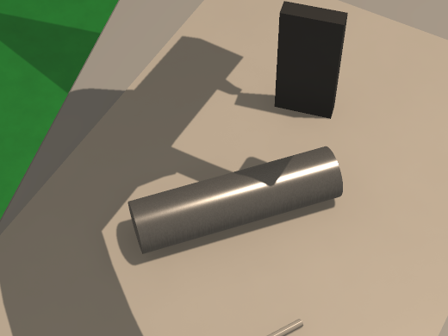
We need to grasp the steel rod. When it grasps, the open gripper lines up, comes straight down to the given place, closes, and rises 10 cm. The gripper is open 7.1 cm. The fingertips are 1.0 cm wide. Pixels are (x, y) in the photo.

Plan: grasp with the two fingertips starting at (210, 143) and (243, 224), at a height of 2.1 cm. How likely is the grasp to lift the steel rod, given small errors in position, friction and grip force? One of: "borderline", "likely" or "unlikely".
borderline
